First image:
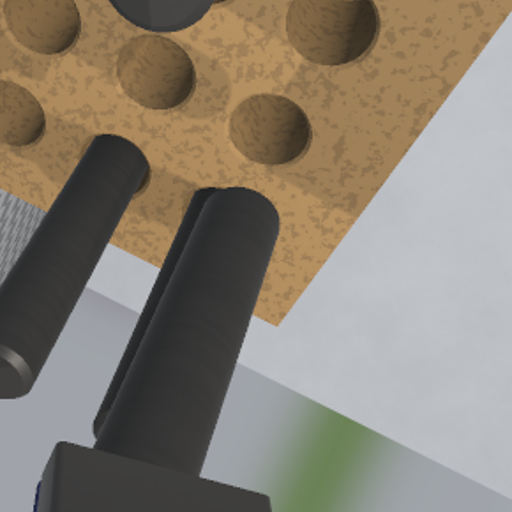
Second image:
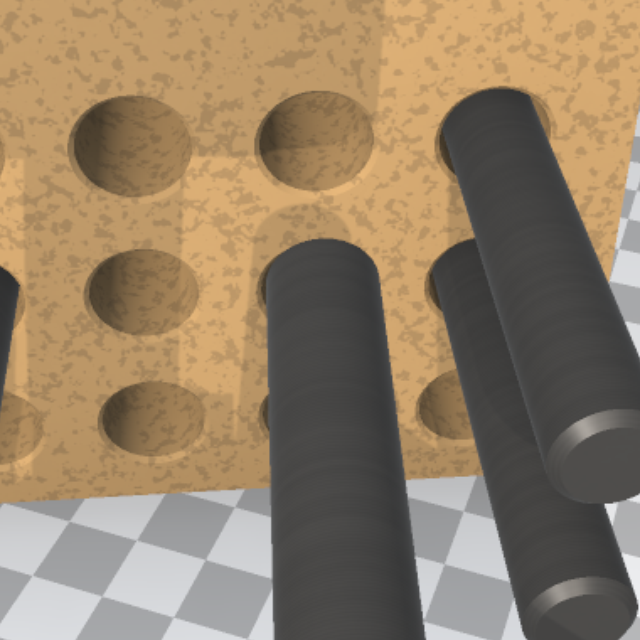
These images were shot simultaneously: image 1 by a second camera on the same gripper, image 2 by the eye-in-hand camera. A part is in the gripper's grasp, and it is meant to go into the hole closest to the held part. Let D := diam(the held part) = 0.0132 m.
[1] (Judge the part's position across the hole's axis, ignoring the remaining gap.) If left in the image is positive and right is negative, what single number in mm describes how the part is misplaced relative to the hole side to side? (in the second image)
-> +1.8 mm

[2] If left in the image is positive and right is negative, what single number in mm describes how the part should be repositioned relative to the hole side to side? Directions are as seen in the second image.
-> -1.8 mm

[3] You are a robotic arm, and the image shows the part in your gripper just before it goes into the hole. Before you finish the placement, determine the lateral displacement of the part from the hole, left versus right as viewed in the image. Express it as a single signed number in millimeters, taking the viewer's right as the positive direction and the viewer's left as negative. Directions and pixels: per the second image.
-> -1.8 mm

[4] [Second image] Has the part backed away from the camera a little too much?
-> No

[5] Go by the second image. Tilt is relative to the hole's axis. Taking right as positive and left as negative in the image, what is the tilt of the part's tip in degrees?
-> 2.4°

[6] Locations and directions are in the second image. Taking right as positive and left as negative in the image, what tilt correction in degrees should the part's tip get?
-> -2.4°
